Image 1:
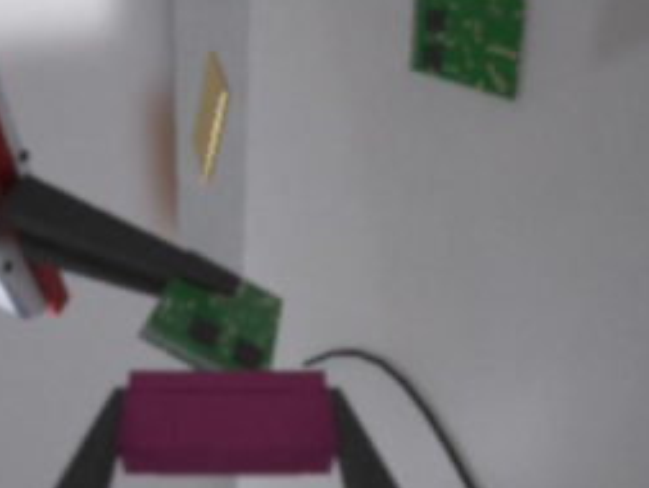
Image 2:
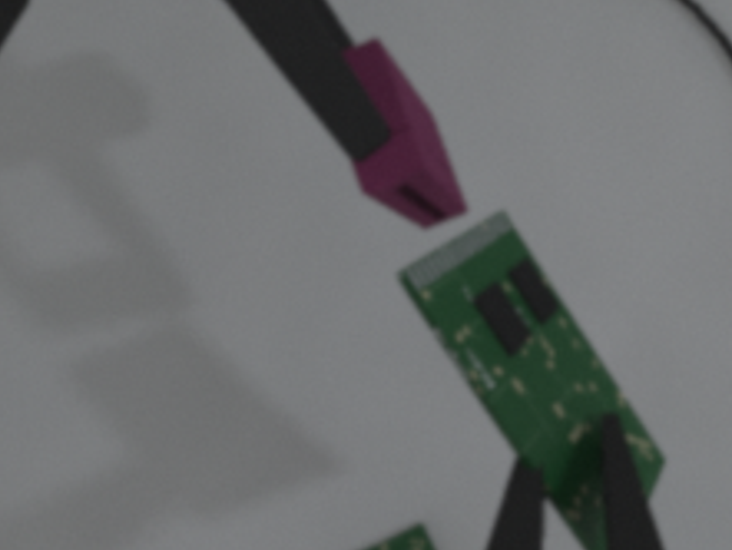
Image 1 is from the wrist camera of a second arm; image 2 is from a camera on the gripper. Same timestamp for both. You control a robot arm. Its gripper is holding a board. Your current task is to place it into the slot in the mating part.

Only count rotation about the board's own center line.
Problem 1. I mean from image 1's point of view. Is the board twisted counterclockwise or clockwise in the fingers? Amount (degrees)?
Clockwise, 23°

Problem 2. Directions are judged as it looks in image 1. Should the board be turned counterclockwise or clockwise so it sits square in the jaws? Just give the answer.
Counterclockwise

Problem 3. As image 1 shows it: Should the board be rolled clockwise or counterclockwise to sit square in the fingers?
Counterclockwise
